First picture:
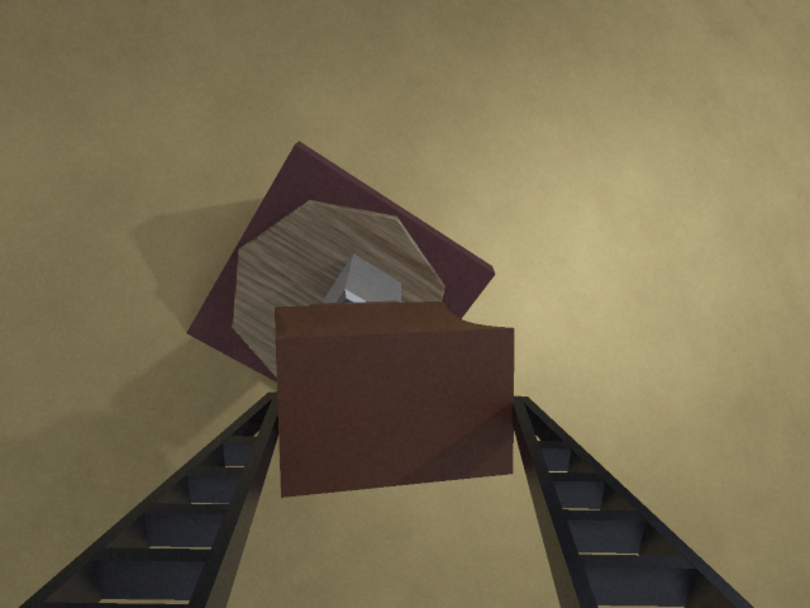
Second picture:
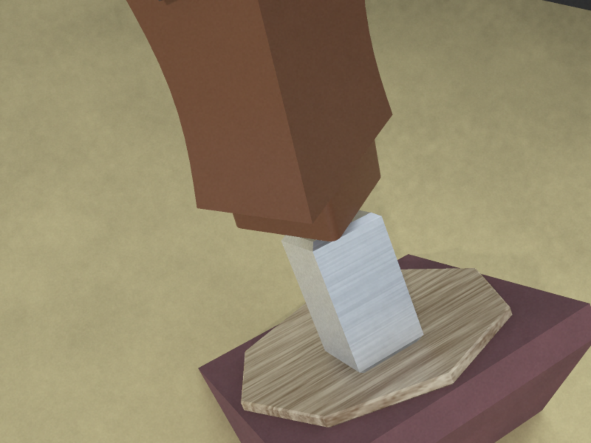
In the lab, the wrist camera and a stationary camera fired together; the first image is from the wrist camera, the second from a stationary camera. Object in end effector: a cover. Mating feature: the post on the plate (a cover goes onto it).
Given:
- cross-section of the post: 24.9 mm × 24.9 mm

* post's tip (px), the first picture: (355, 332)
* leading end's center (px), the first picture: (356, 349)
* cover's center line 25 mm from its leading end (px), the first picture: (366, 363)
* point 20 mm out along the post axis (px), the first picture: (351, 357)
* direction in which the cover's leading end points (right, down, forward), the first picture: [-0.22, -0.11, 0.97]
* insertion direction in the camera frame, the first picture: [0.00, -0.39, 0.92]
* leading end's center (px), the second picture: (309, 200)
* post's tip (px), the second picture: (327, 223)
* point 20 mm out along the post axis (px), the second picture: (305, 164)
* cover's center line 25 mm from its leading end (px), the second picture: (292, 131)
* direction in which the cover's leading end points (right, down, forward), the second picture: [0.21, 0.80, 0.57]
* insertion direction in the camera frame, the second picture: [0.35, 0.90, 0.25]
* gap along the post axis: 9 mm
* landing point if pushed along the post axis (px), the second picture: (319, 225)
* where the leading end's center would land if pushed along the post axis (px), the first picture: (357, 339)
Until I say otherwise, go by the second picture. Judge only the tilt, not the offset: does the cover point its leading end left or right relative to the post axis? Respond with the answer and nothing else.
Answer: left
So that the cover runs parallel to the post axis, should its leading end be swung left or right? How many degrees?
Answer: 6.2° right
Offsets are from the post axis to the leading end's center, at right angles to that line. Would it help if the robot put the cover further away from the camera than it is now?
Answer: No
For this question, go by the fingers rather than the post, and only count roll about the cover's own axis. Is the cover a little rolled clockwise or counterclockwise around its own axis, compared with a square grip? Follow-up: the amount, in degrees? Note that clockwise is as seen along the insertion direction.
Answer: 1.8° counterclockwise
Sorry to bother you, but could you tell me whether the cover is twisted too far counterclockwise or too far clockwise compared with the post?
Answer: Counterclockwise
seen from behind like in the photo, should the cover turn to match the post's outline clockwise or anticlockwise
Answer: clockwise
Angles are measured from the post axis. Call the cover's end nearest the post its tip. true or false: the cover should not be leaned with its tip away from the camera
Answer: true
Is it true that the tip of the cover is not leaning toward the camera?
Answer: Yes
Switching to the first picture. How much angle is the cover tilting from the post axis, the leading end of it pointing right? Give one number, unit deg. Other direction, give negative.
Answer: -9.2
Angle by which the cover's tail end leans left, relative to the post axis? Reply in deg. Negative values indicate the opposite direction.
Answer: -9.2
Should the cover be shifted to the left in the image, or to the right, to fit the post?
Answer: It should be shifted to the left.
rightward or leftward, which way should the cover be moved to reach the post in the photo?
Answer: leftward
